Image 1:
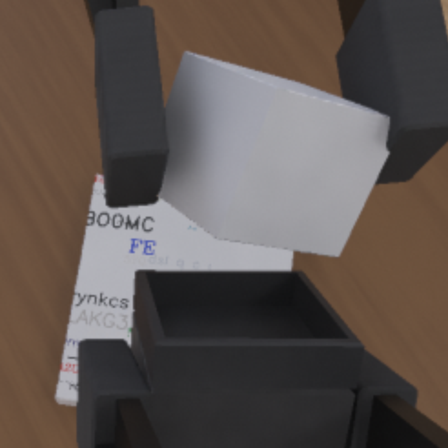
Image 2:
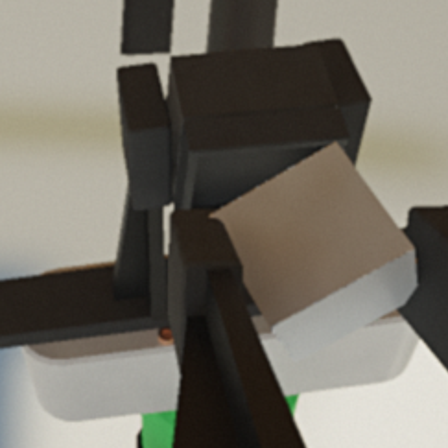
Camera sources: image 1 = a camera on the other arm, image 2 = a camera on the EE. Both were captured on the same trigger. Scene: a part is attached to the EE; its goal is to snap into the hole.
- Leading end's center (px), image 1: (234, 218)
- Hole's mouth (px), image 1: (237, 302)
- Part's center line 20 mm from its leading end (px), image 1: (287, 92)
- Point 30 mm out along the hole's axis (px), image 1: (261, 98)
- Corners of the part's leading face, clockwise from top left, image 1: (138, 182), (249, 203), (338, 257), (216, 239)
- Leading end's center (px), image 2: (282, 207)
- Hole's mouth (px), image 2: (257, 190)
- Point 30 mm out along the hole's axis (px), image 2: (296, 337)
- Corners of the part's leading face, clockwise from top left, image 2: (206, 216), (335, 141), (350, 199), (238, 263)
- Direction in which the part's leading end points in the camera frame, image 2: [-0.37, -0.77, 0.52]
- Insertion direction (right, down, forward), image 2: [-0.10, -0.83, 0.55]
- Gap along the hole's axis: 10.2 mm
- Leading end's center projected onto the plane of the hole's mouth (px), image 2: (269, 160)
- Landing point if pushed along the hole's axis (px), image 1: (228, 279)

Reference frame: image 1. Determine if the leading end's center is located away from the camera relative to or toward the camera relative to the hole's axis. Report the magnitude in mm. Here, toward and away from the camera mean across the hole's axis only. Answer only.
Away, 9.4 mm

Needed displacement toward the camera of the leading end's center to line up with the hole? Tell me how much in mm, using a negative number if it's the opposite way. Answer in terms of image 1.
9.4

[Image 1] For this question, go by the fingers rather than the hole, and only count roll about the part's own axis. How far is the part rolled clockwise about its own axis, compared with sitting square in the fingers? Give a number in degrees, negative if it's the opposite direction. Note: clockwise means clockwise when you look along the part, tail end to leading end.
-23

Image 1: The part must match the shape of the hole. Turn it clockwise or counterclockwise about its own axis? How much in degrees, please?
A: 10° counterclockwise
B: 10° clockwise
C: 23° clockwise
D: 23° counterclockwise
C
